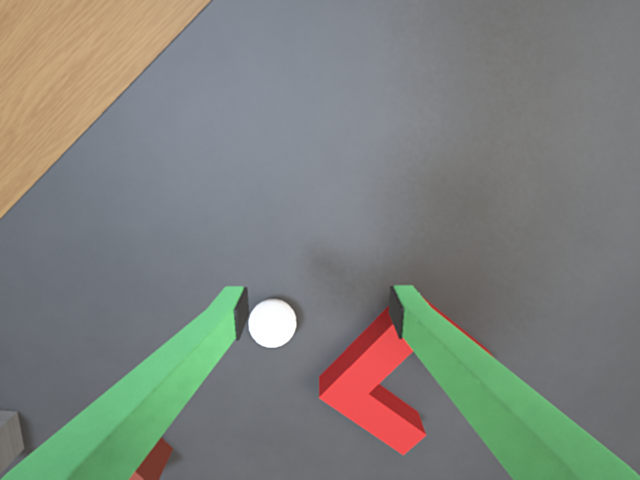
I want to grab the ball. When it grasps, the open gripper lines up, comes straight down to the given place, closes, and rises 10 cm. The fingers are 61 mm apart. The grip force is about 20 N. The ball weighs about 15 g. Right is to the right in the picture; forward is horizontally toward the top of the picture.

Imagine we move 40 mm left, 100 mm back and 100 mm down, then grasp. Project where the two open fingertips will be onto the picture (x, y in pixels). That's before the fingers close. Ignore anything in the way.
[230, 355] and [307, 355]

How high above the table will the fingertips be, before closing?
24 mm

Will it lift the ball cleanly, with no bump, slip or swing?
No.
